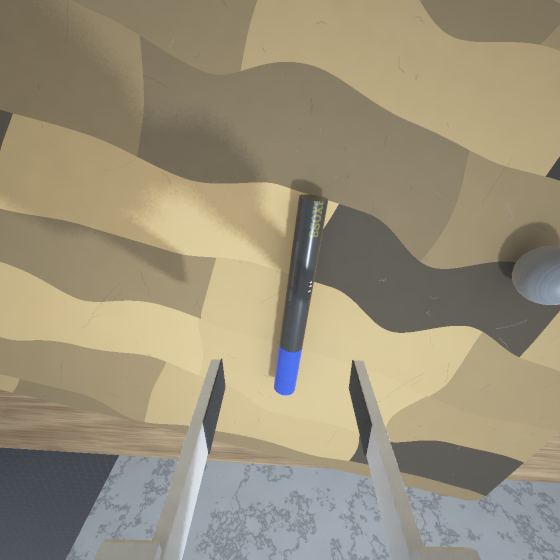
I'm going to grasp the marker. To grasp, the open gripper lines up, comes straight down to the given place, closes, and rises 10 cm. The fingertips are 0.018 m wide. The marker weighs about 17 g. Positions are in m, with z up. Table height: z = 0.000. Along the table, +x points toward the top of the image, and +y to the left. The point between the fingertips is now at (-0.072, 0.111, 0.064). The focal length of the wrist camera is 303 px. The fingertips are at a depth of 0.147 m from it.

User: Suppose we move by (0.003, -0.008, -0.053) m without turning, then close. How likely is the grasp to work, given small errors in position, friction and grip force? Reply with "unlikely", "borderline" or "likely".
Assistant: borderline

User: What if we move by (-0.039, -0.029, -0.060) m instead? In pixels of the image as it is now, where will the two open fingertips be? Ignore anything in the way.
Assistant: (284, 353) and (369, 354)
